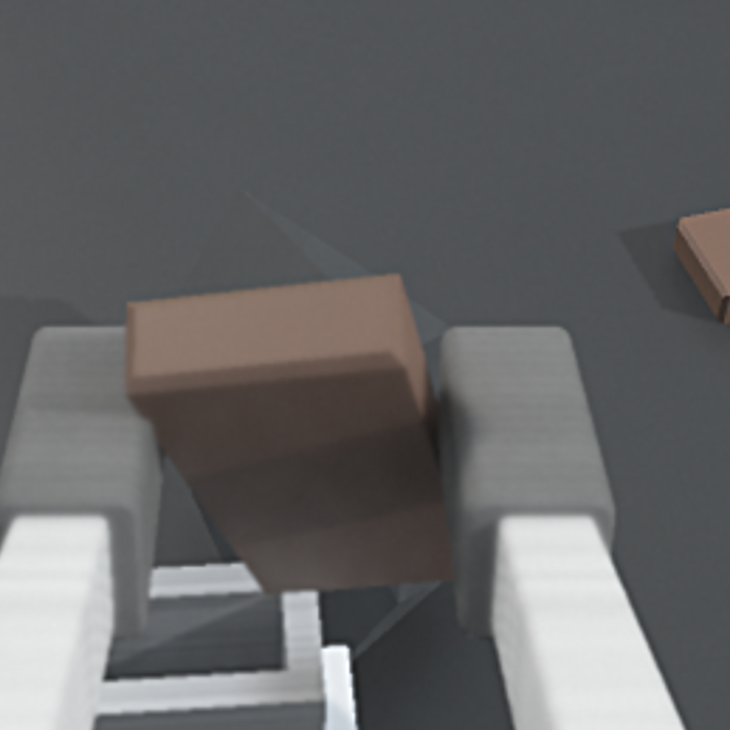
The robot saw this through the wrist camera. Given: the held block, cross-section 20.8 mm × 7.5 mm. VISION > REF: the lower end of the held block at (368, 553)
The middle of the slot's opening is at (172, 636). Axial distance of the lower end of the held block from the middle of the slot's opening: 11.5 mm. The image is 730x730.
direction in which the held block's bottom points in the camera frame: [0.18, 0.44, 0.88]
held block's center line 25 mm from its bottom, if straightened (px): (376, 388)
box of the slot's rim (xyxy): [58, 589, 288, 685]
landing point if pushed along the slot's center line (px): (364, 618)
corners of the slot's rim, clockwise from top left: (60, 602), (282, 589), (288, 671), (58, 685)

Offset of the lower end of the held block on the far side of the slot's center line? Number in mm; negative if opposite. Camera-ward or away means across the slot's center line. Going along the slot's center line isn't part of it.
1.8

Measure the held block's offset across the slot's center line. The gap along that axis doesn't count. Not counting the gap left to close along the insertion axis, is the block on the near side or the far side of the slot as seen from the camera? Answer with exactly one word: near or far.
far
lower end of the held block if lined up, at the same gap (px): (167, 571)

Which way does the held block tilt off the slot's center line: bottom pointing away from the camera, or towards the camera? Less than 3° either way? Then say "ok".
away

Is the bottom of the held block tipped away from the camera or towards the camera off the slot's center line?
away

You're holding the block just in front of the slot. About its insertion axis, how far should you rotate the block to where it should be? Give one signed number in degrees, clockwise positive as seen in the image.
-4.1°

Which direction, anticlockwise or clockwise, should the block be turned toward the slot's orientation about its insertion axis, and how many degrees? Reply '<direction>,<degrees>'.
anticlockwise,4.1

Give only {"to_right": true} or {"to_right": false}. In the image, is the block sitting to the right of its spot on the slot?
{"to_right": true}

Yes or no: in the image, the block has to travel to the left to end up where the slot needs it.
Yes
